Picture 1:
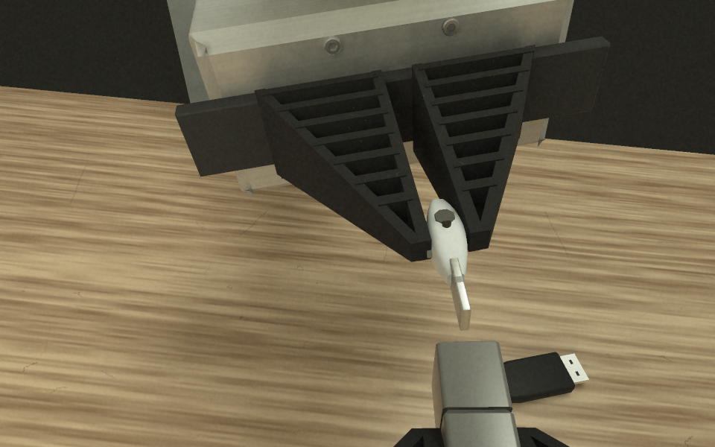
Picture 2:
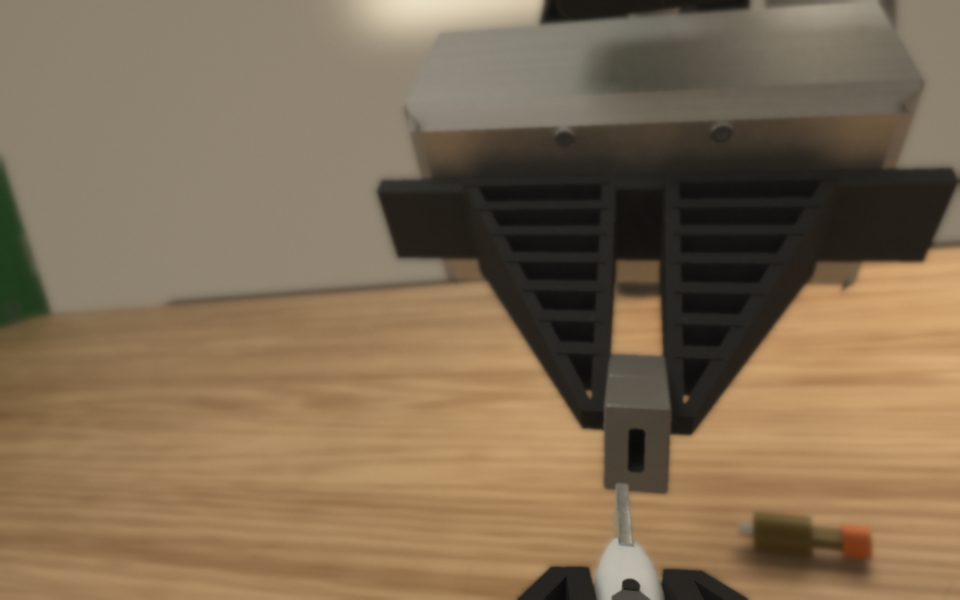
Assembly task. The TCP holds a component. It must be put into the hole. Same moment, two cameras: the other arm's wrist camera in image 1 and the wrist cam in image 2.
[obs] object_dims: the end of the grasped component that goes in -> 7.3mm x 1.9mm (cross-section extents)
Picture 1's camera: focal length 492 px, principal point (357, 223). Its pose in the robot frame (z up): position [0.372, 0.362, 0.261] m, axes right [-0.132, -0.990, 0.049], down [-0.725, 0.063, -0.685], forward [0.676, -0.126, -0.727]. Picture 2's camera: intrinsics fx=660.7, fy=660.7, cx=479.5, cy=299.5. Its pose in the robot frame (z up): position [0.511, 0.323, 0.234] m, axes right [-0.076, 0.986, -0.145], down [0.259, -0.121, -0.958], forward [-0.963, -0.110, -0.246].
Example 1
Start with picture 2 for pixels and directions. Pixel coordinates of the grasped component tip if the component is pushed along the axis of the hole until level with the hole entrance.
(622, 465)
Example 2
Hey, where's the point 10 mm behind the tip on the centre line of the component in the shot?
(623, 547)
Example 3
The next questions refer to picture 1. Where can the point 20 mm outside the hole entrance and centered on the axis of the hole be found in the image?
(450, 275)
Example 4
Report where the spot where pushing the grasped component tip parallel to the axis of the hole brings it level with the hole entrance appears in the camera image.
(473, 370)
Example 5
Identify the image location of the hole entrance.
(463, 363)
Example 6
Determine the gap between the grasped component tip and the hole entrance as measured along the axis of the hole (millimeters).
10.9
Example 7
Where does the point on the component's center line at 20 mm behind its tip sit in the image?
(448, 248)
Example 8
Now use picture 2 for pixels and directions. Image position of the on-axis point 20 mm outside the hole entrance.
(636, 524)
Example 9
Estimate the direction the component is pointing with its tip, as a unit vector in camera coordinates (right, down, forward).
[0.16, -0.32, 0.93]
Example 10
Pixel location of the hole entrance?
(636, 450)
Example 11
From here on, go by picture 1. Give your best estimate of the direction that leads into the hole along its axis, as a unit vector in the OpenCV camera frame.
[-0.02, 0.72, -0.70]
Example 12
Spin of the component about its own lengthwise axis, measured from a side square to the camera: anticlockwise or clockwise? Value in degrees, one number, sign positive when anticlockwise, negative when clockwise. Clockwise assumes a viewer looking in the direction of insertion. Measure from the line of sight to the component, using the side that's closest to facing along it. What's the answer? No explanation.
11.0
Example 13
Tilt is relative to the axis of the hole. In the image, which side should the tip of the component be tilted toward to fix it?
Left
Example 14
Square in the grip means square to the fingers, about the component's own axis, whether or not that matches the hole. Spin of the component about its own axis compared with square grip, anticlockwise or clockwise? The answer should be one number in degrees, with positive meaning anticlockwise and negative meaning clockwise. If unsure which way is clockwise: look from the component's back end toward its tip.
0.2
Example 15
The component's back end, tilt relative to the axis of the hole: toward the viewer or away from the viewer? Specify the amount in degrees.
1.6° away
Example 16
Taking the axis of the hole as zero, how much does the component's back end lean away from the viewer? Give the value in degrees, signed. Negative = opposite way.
1.6
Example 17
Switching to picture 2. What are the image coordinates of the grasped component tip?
(620, 502)
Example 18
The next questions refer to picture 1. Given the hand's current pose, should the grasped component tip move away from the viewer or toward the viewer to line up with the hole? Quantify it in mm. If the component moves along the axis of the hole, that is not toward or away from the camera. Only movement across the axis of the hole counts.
3.2 mm toward
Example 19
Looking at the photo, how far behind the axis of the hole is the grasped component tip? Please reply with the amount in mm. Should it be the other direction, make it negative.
3.2
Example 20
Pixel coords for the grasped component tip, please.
(465, 320)
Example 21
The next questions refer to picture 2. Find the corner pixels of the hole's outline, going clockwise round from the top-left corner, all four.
(628, 428), (645, 429), (644, 473), (627, 471)
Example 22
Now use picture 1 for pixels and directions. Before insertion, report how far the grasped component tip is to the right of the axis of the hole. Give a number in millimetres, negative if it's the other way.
1.7
